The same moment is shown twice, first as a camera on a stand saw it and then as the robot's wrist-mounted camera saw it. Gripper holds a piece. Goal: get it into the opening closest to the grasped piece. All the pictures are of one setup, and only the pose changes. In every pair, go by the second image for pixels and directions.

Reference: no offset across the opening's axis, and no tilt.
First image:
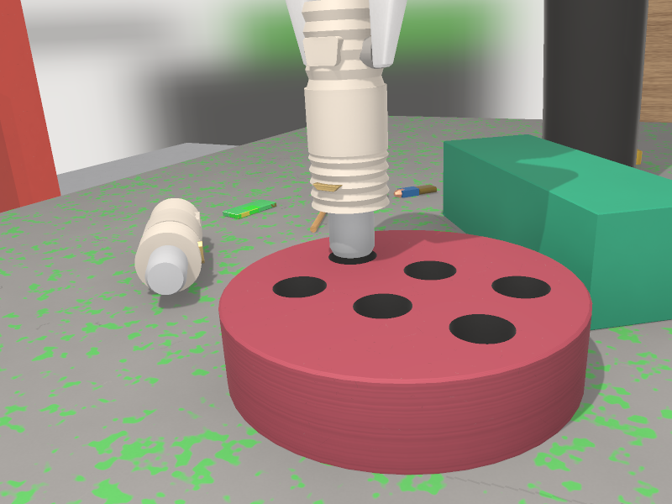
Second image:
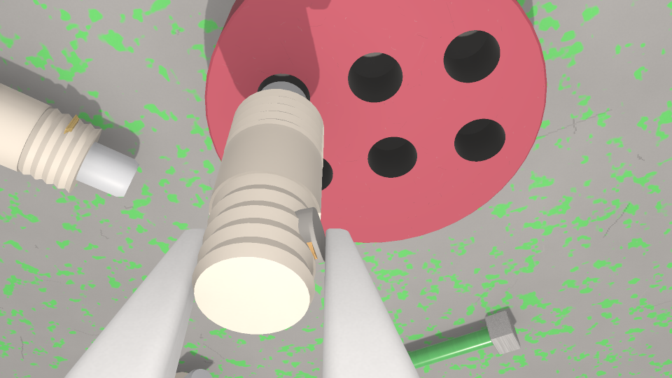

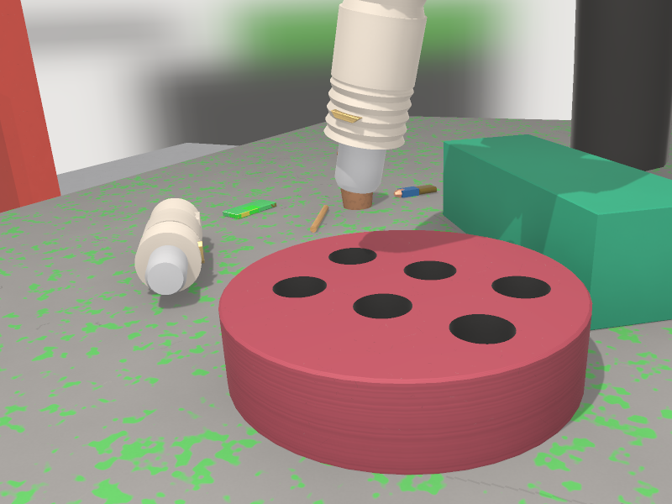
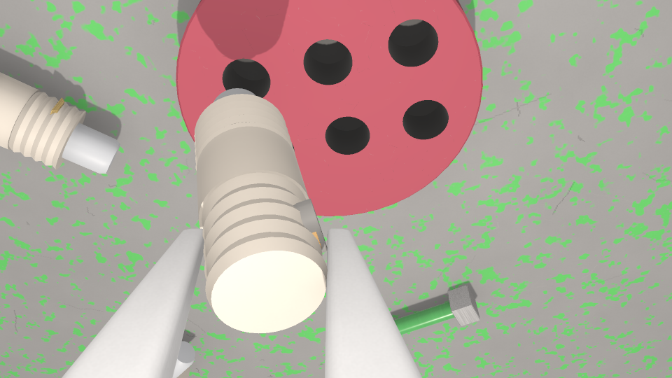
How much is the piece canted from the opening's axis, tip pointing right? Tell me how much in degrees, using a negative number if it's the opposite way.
-12
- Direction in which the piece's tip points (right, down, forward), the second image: [-0.22, -0.57, 0.79]
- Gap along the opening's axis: 31.1 mm
